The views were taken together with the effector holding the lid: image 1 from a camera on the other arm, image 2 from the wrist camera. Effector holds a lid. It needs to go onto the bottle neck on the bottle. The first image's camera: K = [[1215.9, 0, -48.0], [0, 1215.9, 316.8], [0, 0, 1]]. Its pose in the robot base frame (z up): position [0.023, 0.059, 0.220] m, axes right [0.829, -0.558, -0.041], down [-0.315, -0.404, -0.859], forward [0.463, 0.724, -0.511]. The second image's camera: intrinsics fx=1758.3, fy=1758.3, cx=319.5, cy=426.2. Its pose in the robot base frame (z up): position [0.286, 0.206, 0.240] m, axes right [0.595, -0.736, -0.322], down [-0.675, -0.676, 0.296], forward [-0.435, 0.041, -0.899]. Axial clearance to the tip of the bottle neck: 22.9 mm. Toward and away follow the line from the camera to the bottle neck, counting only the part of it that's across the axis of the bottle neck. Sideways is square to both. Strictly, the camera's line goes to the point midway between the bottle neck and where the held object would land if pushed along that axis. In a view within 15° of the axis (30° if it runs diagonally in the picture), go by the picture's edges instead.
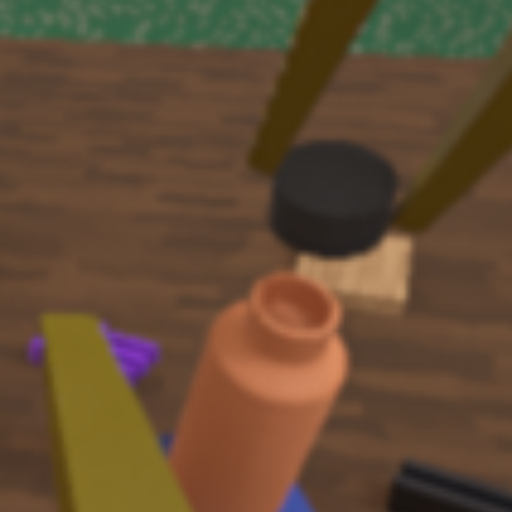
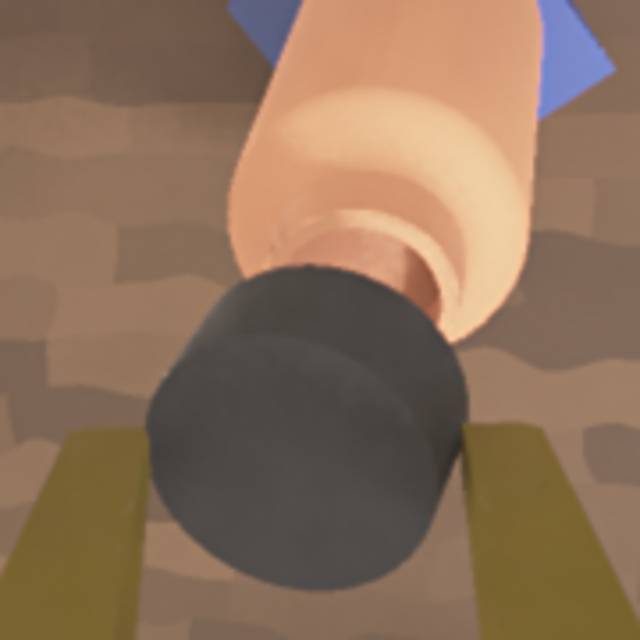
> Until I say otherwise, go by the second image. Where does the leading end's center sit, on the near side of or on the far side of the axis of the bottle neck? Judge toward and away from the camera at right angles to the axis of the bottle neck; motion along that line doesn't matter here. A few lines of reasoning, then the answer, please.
The second image: leading end at (329, 390), bottle neck at (359, 302)
The first image: leading end at (327, 221), bottle neck at (296, 303)
Let g be the gap along the axis, d the offset away from the second image's camera, and s the offset to the right in the second image
s ≈ -0.8 mm
In the second image it looks 8.2 mm out along the axis: 0.5 g + 0.87 d = 8.2
In the first image it looks 19.1 mm out along the axis: 0.72 g - 0.69 d - 0.07 s = 19.1
Solving: g = 22.9 mm, d = -3.7 mm
Final answer: near side
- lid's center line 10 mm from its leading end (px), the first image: (333, 186)
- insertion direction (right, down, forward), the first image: [-0.06, 0.66, 0.75]
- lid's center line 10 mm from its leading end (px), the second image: (297, 451)
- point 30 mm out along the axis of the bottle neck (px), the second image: (320, 470)
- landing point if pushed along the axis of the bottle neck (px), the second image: (358, 269)
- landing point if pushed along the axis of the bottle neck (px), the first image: (298, 292)
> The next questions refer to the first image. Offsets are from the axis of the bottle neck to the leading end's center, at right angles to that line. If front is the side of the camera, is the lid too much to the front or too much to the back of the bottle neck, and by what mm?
Too much to the back, 3.8 mm.
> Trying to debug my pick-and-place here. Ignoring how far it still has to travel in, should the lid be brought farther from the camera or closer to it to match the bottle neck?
Closer
